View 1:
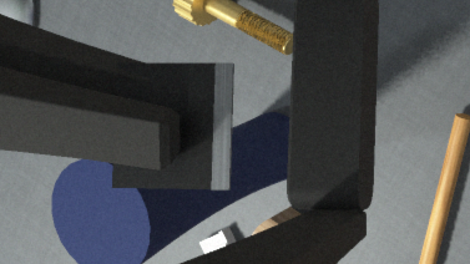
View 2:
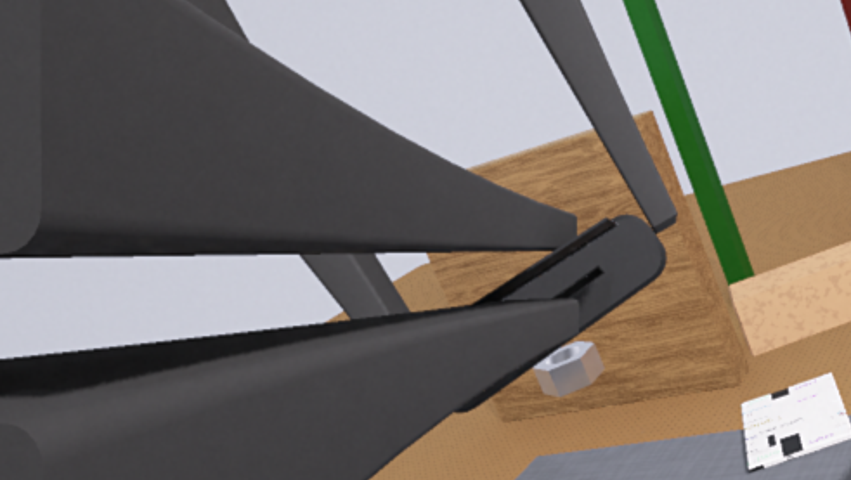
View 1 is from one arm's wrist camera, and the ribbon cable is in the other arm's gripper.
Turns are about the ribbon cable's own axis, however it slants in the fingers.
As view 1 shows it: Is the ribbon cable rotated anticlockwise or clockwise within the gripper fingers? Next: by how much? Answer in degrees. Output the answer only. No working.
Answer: 32° clockwise
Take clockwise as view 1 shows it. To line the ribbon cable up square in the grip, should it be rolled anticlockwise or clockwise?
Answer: anticlockwise
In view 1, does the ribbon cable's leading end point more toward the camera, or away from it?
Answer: toward
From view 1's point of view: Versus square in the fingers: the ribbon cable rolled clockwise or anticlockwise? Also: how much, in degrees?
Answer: 32° clockwise
